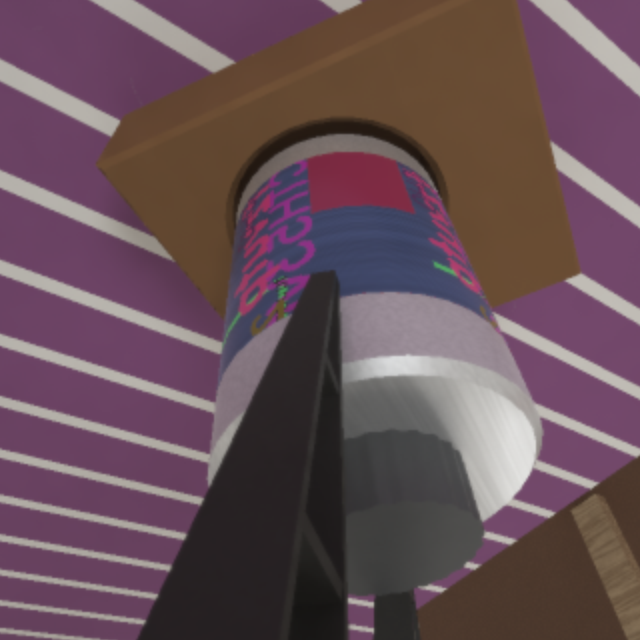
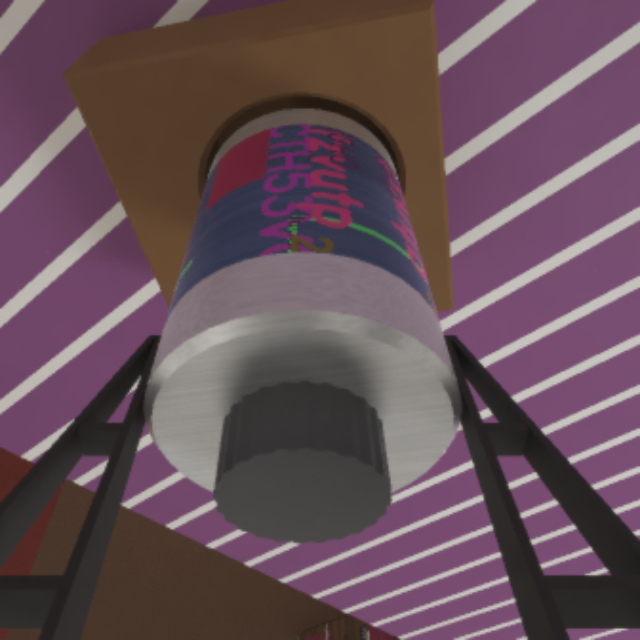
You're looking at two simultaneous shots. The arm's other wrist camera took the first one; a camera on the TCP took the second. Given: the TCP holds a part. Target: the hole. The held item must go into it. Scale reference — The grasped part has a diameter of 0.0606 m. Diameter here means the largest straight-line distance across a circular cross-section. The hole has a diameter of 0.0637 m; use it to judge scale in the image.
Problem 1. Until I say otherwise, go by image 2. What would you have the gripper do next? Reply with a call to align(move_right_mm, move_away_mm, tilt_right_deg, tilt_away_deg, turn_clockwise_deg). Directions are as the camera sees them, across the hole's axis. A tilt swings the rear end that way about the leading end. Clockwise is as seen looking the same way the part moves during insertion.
align(-0.2, 0.1, 0, 0, 0)
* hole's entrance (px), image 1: (339, 221)
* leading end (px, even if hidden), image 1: (339, 223)
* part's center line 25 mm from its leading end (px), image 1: (348, 276)
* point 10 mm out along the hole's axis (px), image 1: (342, 240)
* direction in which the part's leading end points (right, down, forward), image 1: [-0.12, -0.56, 0.82]
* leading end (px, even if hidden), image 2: (302, 191)
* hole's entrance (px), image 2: (301, 188)
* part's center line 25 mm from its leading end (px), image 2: (302, 240)
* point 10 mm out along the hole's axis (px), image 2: (302, 206)
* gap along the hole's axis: 1 mm
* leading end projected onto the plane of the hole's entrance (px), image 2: (302, 188)
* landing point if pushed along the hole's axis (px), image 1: (339, 220)
